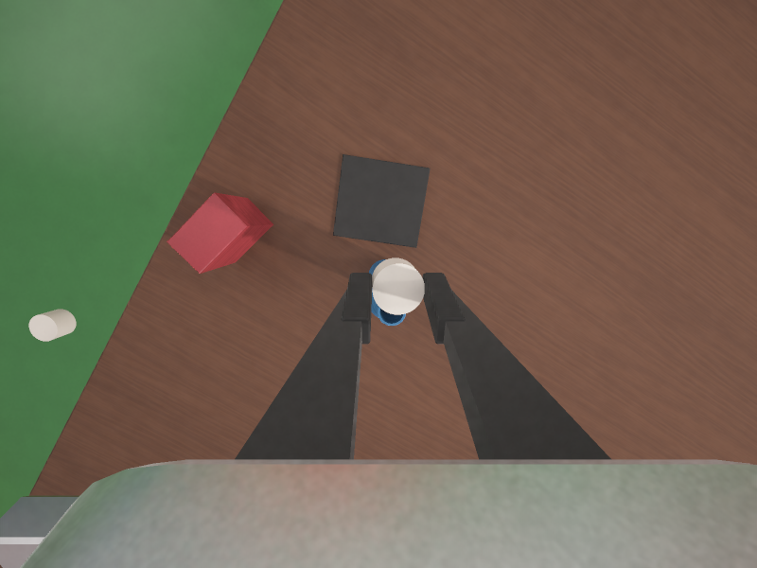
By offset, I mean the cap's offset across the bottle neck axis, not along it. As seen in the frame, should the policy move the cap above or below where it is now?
Below

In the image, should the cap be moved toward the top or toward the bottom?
Bottom

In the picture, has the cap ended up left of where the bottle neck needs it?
No

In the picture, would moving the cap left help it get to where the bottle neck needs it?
Yes
